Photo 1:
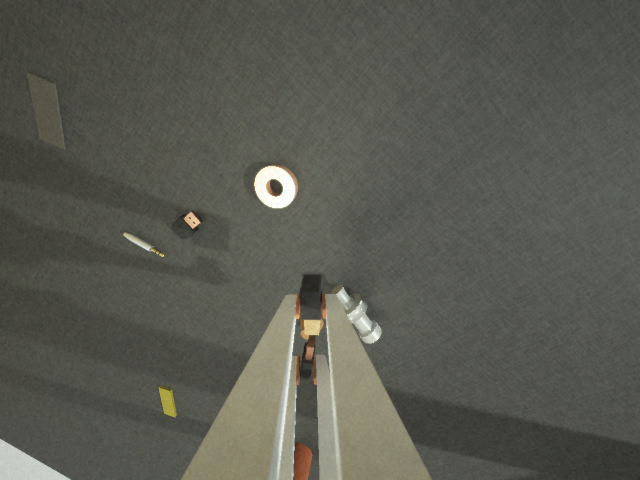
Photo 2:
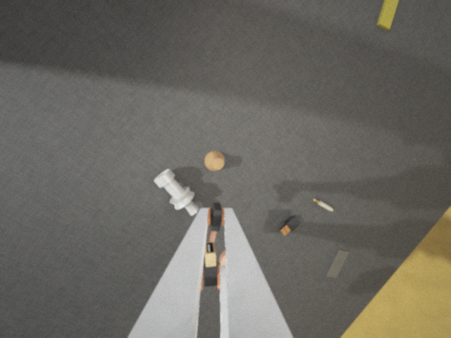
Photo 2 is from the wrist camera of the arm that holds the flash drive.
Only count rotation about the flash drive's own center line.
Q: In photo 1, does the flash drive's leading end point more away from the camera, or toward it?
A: toward
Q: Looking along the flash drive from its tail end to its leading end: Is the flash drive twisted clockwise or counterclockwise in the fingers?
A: counterclockwise
